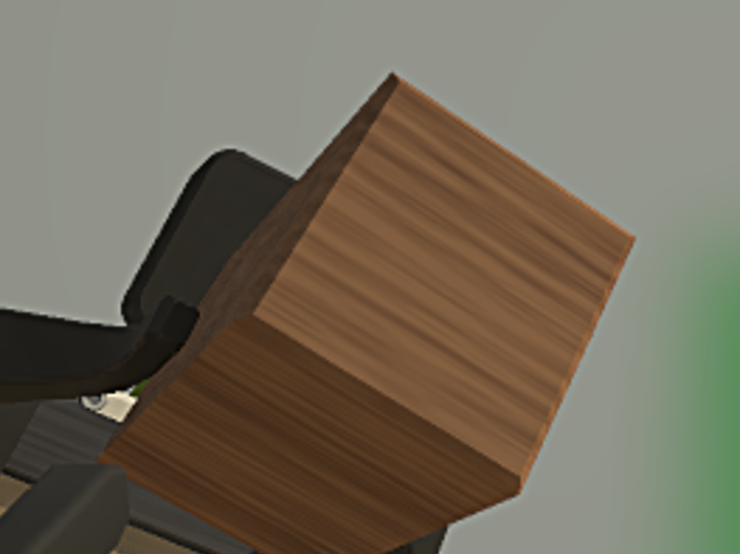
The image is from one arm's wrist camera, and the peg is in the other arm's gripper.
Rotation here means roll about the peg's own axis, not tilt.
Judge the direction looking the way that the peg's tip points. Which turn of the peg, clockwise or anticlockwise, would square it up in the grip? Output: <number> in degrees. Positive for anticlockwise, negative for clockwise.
-7
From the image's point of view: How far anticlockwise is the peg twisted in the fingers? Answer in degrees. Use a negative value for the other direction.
-7
